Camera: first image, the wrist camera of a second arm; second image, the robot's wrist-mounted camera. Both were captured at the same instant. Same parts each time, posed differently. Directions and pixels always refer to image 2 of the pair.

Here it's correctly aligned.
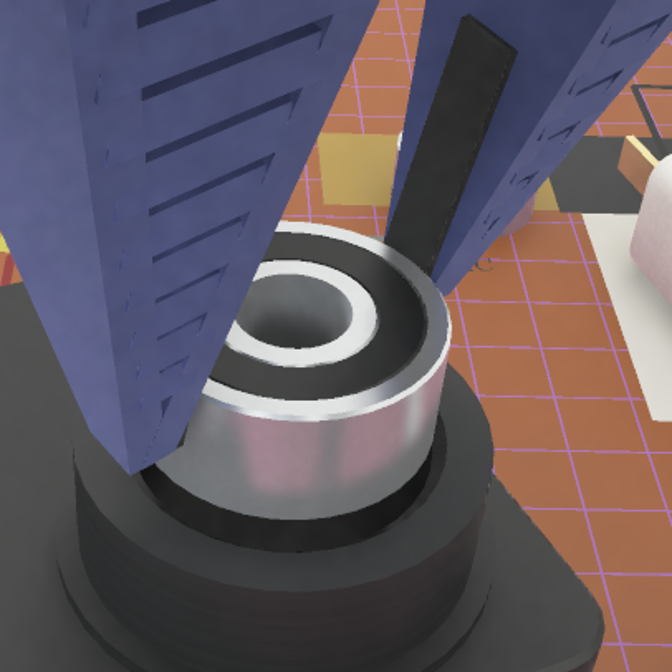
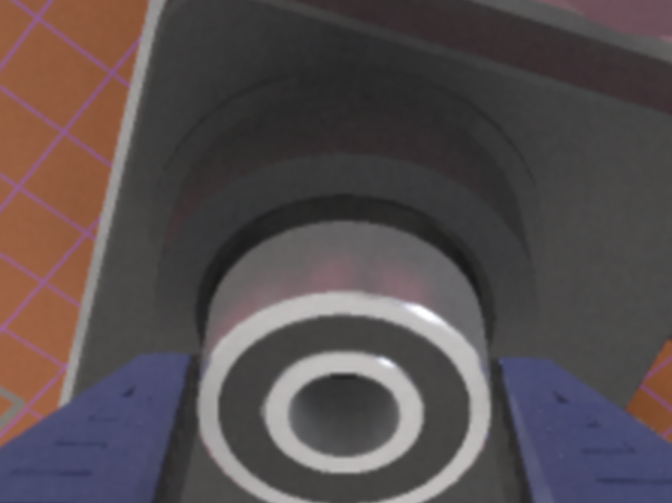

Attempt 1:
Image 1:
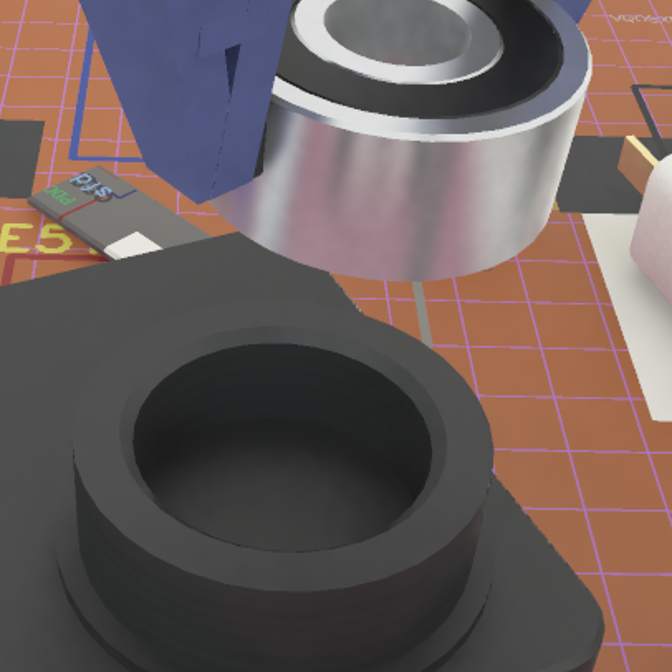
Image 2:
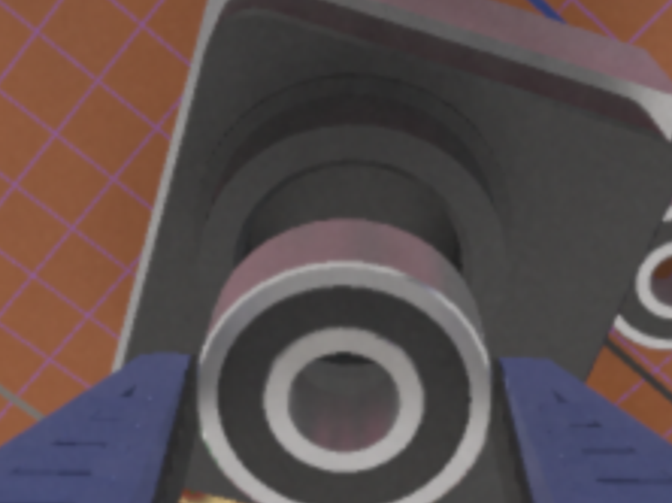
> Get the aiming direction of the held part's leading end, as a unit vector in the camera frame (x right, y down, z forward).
[0.03, -0.41, 0.91]

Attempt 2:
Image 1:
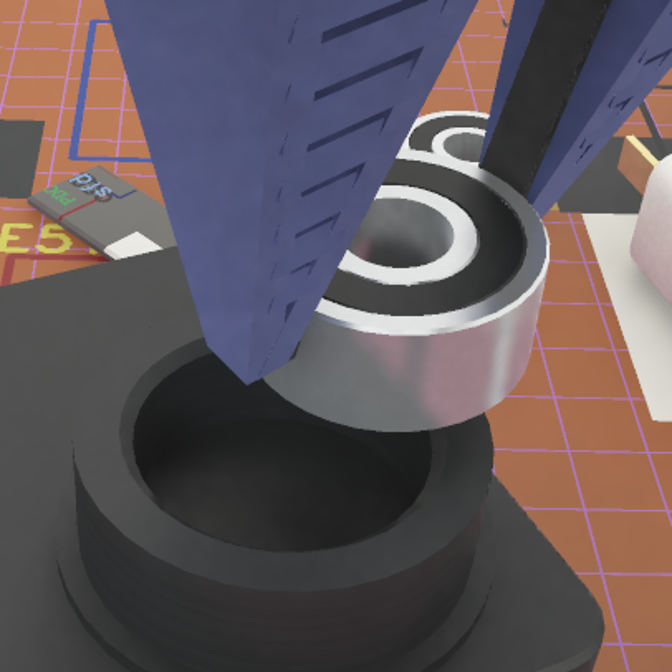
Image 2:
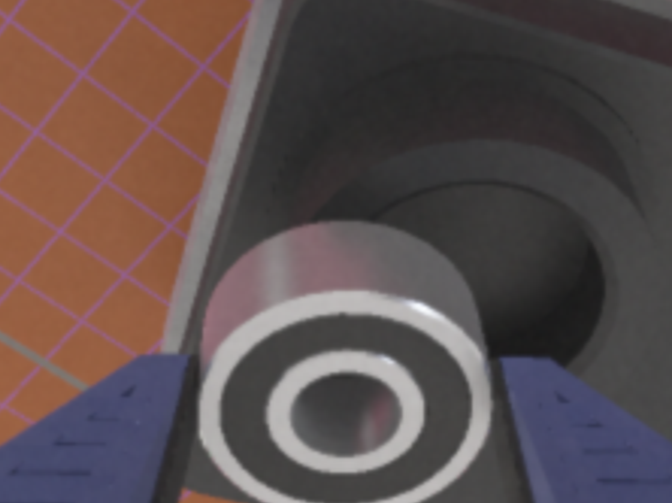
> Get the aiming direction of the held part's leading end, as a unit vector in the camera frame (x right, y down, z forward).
[-0.03, -0.59, 0.80]

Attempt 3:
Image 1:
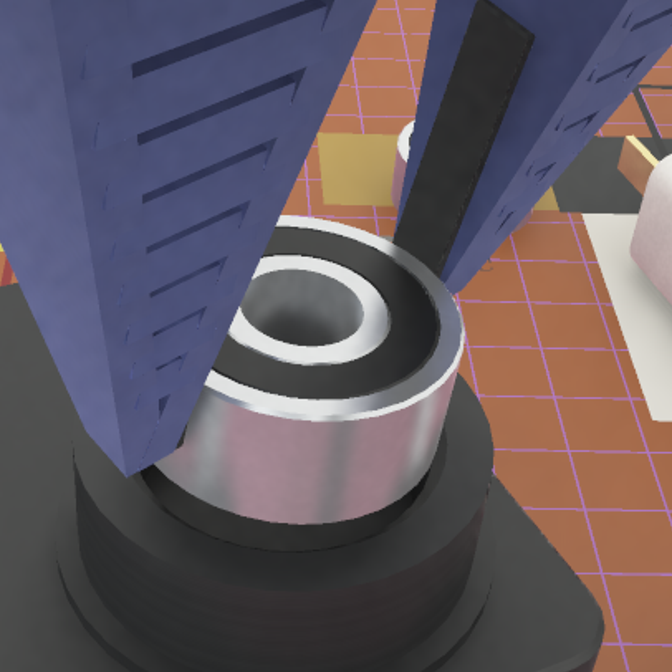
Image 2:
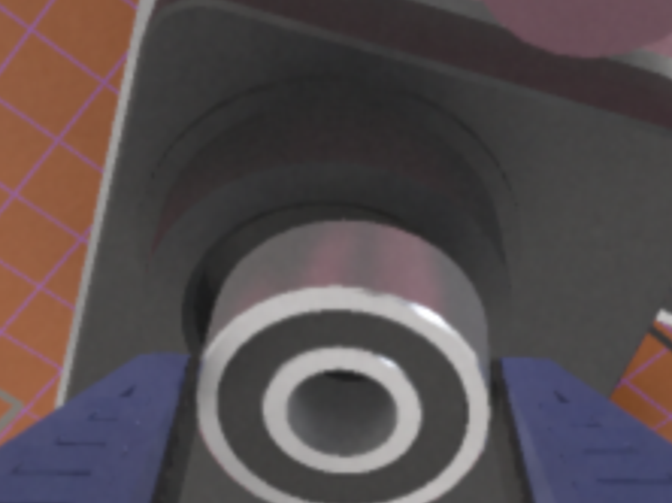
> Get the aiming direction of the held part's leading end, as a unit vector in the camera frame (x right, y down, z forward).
[0.07, -0.57, 0.82]
